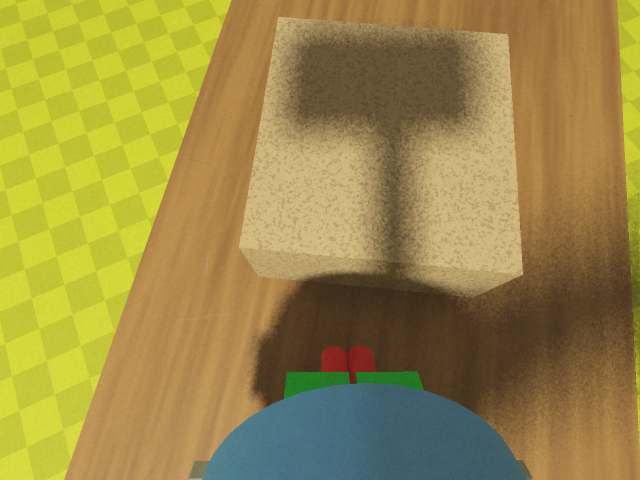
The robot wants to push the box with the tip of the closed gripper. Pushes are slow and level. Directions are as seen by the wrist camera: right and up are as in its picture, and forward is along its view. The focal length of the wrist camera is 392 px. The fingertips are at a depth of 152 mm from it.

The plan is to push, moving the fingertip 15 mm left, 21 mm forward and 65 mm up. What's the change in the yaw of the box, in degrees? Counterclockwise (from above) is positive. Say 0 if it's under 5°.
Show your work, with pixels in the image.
The push goes from (346, 368) to (308, 207).
In the image, it goes mostly up.
The center of mass is at (378, 160). Projected to the push's height, it's at (373, 176).
The push's line passes left of the center of mass.
Pushing up, left of the center of mass, turns it clockwise.
Answer: -23

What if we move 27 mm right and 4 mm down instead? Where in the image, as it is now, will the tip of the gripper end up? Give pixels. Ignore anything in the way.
(415, 379)

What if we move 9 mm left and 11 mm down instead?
(323, 396)

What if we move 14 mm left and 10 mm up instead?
(310, 344)
